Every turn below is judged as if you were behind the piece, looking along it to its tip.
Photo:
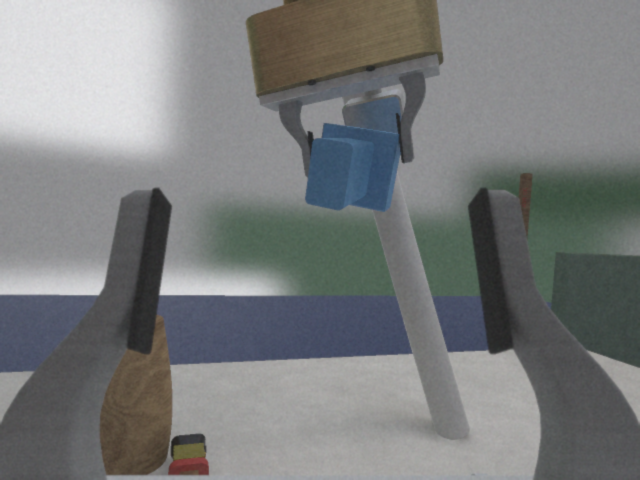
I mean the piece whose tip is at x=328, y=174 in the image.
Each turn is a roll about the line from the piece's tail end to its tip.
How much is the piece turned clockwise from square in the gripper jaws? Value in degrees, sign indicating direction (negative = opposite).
-19
